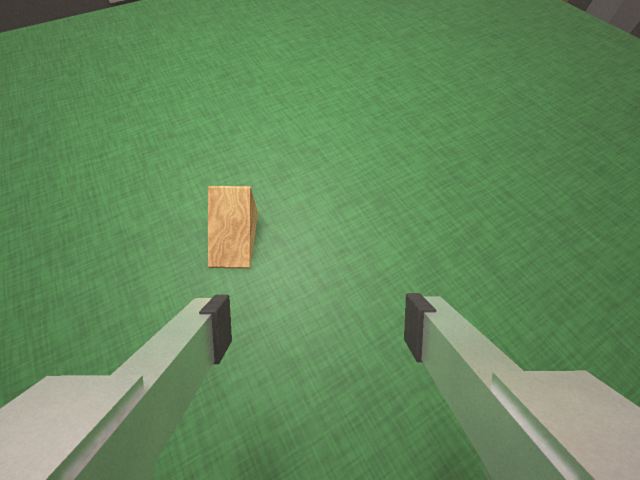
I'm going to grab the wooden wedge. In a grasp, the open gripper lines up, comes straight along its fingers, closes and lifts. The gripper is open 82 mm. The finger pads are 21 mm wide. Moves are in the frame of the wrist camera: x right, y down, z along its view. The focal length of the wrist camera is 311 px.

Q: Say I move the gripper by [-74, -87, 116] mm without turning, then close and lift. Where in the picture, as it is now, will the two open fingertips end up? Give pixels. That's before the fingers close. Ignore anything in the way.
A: [183, 181] and [280, 180]

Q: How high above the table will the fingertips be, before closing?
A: 36 mm

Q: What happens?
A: It's held firmly, and lifts cleanly.
